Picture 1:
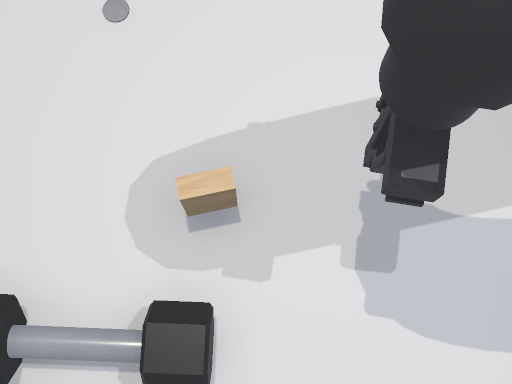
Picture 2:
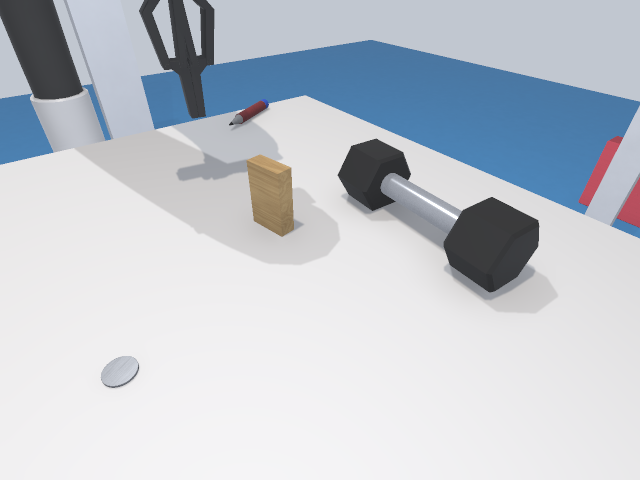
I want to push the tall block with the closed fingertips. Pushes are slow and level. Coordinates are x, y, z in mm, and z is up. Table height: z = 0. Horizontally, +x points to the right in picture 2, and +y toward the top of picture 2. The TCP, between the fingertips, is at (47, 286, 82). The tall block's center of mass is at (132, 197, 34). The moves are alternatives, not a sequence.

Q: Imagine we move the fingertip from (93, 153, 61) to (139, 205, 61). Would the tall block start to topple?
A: Yes.

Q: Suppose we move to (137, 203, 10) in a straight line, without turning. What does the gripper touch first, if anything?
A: The tall block

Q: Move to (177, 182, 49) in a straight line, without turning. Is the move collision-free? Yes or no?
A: No

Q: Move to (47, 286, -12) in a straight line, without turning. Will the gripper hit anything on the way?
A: Yes.
